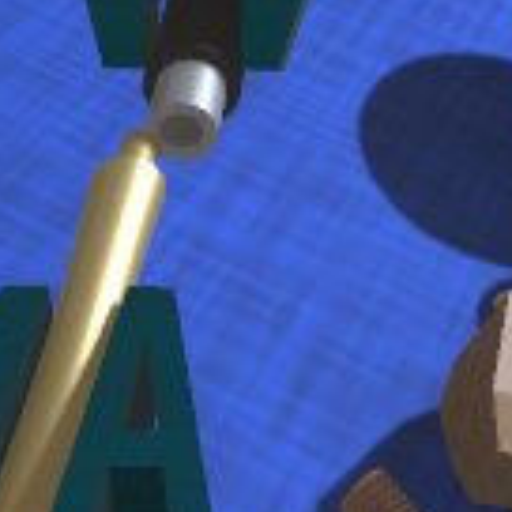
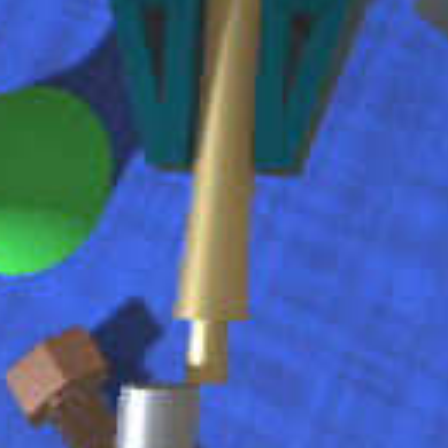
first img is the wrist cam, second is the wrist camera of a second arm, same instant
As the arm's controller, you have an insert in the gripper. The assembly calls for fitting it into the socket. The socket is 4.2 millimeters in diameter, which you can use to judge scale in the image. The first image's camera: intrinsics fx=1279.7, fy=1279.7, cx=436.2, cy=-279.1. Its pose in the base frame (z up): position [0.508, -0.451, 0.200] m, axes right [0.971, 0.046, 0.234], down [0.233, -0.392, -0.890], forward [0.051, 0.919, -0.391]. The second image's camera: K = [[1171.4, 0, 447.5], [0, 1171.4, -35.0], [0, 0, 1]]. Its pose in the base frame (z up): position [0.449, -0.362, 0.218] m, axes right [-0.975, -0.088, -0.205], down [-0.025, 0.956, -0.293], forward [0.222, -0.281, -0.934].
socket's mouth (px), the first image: [181, 132]
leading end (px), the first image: [141, 142]
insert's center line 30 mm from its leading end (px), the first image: [61, 415]
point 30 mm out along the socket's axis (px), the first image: [118, 393]
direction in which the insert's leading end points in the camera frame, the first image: [-0.01, -0.40, 0.92]
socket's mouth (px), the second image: [159, 385]
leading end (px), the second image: [203, 383]
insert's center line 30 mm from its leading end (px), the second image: [231, 75]
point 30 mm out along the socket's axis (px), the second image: [183, 72]
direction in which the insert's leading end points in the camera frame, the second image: [-0.04, 0.96, -0.29]
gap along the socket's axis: 0.2 mm
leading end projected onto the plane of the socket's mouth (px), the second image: [203, 385]
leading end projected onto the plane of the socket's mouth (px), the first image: [141, 141]

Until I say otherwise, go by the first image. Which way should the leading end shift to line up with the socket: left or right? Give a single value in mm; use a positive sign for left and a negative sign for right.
-3.5

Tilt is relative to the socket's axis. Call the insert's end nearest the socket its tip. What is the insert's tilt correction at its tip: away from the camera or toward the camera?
The tip needs 2° away from the camera.

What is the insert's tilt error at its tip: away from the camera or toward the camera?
The tip is off by 2° toward the camera.

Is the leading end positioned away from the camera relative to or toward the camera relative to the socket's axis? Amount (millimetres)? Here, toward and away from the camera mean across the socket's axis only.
away, 2.1 mm

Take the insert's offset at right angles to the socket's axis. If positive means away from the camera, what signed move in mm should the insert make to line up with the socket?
-2.1 mm
